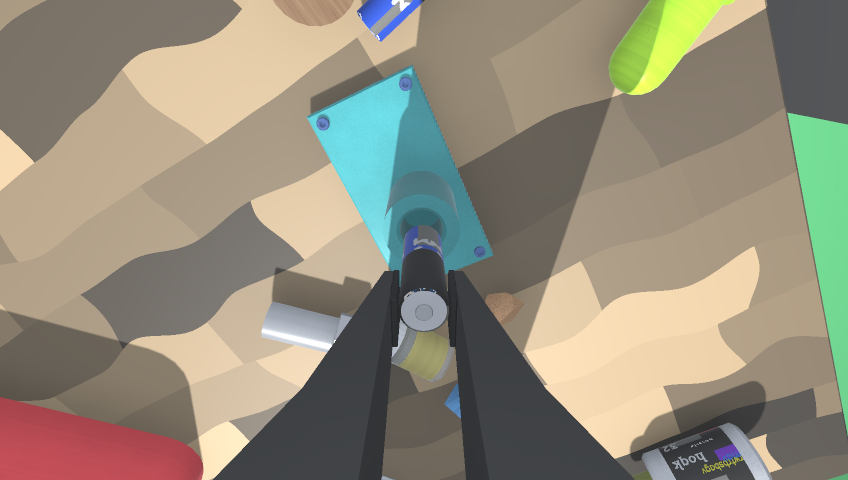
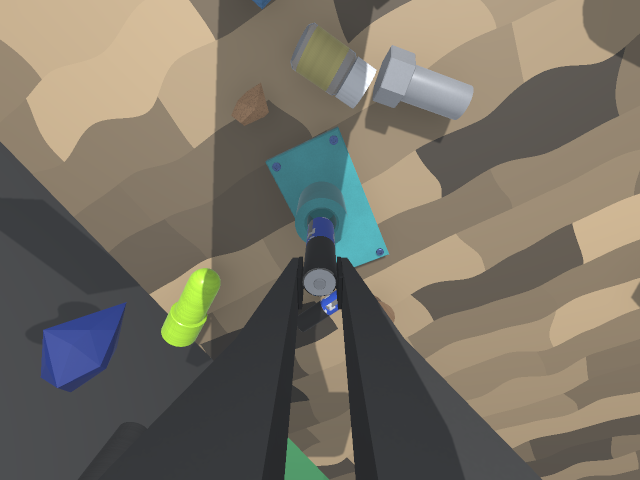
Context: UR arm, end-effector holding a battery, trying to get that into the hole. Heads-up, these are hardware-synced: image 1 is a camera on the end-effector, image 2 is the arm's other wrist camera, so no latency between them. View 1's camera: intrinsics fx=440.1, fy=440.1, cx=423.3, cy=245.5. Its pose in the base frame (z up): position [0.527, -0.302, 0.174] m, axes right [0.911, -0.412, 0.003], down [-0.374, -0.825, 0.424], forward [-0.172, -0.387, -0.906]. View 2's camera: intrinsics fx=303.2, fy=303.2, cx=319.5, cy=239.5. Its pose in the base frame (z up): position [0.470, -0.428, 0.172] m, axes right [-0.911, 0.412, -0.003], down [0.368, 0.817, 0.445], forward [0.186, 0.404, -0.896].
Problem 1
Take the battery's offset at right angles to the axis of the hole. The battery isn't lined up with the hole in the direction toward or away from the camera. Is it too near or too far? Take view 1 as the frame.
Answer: Too far
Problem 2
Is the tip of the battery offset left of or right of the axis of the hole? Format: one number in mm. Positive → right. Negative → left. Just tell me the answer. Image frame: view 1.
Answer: +0.4
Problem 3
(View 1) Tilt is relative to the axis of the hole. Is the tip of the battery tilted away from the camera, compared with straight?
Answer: Yes
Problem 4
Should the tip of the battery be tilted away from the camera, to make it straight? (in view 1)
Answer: No
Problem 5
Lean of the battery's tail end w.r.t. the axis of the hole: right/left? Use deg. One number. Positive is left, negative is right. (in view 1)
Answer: 0
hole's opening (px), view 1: (421, 231)
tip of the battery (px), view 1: (422, 242)
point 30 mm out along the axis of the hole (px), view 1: (421, 265)
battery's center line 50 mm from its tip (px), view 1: (424, 311)
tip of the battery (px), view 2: (320, 228)
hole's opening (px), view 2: (321, 223)
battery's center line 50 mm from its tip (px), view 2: (319, 283)
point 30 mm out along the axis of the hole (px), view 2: (321, 248)
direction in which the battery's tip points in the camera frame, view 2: [0.01, -0.47, 0.88]
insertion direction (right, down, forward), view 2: [0.00, -0.44, 0.90]
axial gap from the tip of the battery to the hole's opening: 8.7 mm
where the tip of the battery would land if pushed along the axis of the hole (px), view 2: (320, 222)
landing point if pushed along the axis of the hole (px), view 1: (422, 233)
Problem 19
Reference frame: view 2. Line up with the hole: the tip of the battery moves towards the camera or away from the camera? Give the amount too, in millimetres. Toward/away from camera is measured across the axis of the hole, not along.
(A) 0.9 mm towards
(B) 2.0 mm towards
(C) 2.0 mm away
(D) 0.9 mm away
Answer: D
